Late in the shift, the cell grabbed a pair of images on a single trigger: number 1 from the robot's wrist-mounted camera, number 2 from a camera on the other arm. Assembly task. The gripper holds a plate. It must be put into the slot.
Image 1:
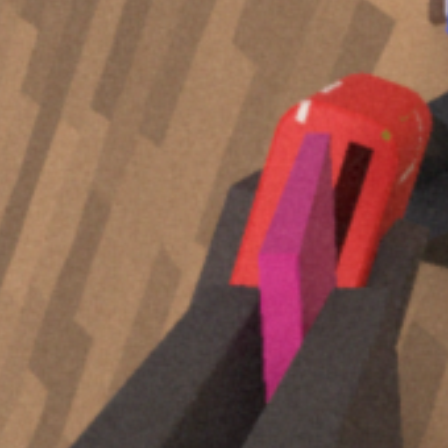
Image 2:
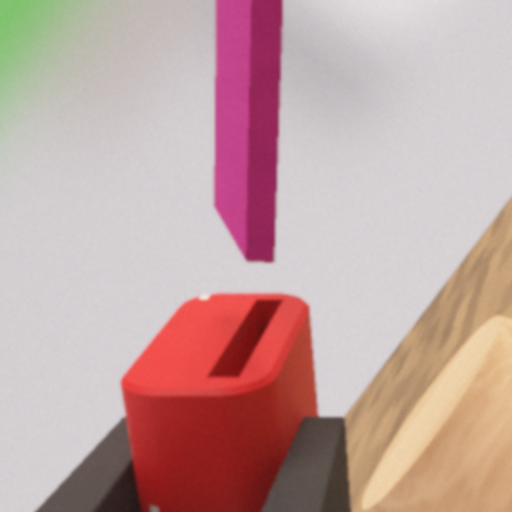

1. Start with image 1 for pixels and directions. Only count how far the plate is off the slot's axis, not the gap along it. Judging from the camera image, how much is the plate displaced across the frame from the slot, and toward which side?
0.8 mm toward the right
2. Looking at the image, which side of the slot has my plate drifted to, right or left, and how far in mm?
Right, 0.8 mm
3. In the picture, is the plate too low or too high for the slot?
It's too high in the picture.
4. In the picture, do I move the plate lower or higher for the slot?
Move it lower in the picture.
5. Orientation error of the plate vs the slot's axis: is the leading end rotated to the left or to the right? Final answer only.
Left
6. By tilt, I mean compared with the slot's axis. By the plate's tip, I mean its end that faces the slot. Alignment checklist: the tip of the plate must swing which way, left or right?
right
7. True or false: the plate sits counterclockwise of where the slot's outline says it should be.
True.
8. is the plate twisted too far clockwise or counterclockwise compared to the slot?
counterclockwise
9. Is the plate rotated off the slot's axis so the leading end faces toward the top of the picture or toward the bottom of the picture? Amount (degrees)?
Down, 1°
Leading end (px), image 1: (323, 240)
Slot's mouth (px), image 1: (331, 241)
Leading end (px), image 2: (241, 233)
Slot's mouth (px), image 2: (248, 335)
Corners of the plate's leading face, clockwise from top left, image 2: (213, 208), (238, 209), (274, 263), (245, 262)
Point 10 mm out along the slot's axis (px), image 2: (238, 248)
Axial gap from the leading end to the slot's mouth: 11.1 mm
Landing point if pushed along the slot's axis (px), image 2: (251, 328)
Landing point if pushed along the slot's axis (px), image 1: (336, 225)
